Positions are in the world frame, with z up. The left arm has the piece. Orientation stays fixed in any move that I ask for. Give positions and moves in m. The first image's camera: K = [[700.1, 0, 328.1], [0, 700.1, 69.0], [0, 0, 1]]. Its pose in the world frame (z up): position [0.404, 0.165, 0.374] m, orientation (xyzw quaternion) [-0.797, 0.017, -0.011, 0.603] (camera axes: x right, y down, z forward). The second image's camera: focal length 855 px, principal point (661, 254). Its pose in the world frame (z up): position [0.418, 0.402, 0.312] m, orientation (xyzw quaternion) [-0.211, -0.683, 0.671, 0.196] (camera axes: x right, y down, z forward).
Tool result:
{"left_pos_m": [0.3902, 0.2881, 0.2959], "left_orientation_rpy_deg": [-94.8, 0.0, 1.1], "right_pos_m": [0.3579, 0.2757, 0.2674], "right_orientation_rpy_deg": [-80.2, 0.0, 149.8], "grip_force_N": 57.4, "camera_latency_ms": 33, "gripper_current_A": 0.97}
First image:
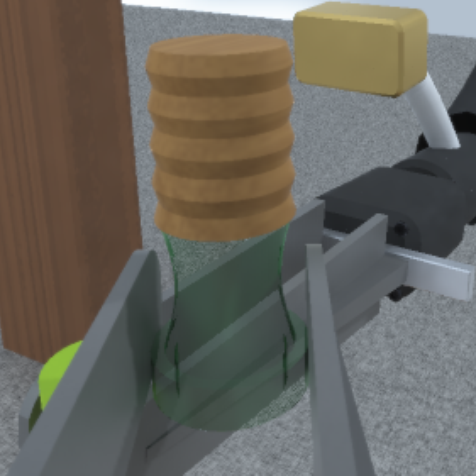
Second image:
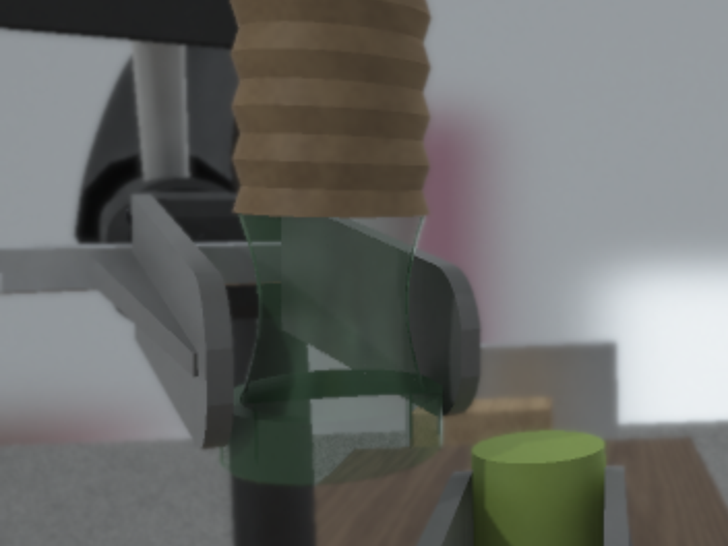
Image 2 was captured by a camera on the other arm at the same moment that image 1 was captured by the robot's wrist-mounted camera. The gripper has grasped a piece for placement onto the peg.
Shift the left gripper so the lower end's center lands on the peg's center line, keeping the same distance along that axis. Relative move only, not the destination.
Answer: [-0.0280, 0.0069, 0.0000]
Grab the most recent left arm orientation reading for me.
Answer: [-94.8, 0.0, 1.1]
